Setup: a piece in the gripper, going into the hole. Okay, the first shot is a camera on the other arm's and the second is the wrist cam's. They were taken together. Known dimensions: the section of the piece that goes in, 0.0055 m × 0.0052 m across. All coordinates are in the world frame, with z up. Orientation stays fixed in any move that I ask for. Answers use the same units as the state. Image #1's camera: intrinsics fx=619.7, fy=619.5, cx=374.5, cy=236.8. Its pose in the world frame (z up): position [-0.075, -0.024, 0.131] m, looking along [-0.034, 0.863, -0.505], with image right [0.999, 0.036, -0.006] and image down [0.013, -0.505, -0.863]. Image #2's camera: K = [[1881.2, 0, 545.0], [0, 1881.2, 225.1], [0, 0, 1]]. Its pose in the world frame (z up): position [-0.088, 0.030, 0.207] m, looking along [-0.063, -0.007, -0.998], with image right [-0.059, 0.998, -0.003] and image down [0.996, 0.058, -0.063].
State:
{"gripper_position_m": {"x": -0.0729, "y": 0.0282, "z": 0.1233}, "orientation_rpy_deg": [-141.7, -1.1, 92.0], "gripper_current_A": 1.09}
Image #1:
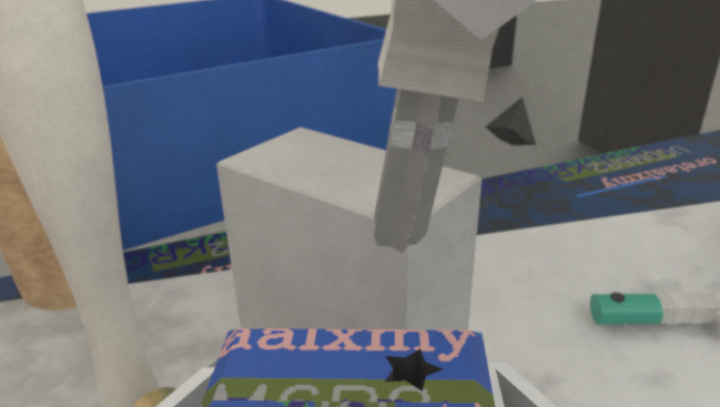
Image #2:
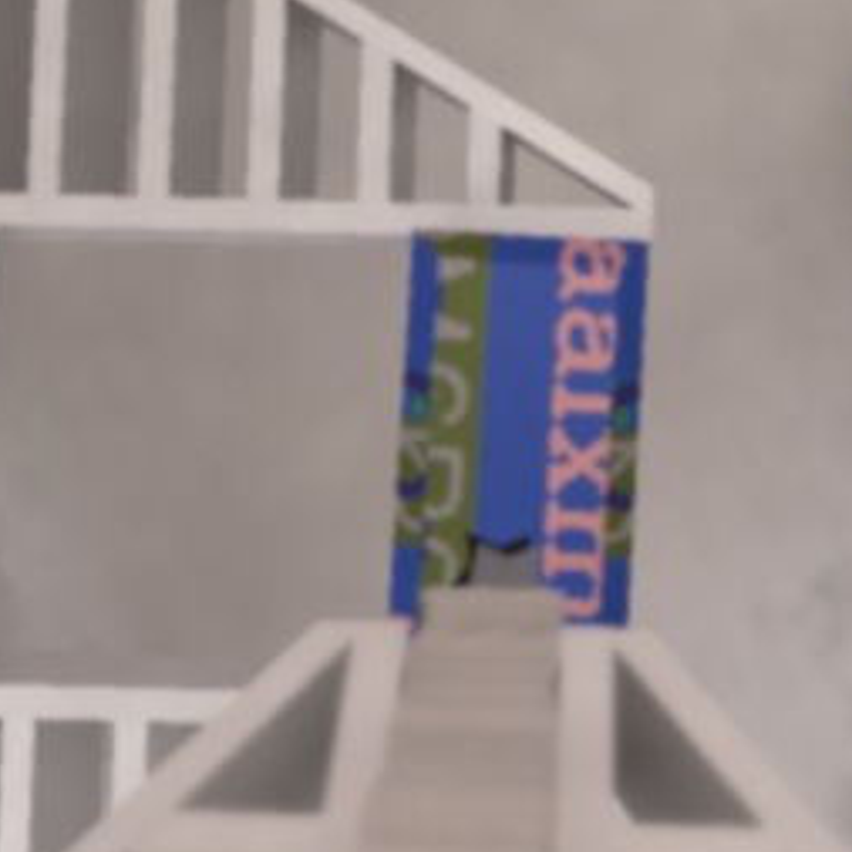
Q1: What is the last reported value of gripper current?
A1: 1.09 A
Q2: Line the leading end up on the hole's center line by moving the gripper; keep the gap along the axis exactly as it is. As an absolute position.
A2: {"x": -0.0712, "y": 0.0271, "z": 0.1233}
